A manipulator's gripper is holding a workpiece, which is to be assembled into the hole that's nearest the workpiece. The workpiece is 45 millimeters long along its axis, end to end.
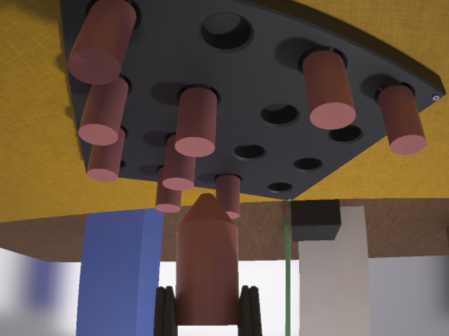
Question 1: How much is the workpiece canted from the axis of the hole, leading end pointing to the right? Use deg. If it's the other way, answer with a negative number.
-2.4

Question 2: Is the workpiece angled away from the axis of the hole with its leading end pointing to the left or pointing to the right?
left

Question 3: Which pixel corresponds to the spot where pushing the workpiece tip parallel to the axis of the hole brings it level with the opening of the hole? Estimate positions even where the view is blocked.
(214, 48)

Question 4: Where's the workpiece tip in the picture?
(206, 195)

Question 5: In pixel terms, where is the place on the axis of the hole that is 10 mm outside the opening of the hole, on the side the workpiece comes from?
(225, 48)

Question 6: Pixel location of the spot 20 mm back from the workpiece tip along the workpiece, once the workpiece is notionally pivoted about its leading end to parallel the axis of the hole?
(204, 251)

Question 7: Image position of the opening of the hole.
(225, 34)

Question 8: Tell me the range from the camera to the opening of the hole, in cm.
15.2 cm

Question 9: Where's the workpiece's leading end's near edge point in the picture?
(206, 193)

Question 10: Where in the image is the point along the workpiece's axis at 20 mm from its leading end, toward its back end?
(207, 250)

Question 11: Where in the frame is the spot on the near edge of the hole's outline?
(226, 15)

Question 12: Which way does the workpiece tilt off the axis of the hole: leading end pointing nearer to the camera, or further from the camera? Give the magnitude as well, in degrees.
1.3 degrees further

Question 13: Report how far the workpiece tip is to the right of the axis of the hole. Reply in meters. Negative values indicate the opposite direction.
-0.0046

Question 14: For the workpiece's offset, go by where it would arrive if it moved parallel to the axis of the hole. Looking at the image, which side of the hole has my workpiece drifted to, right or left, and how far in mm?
Left, 4.6 mm

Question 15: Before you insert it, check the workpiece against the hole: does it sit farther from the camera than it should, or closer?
Farther

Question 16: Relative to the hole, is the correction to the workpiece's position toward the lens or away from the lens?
Toward the lens
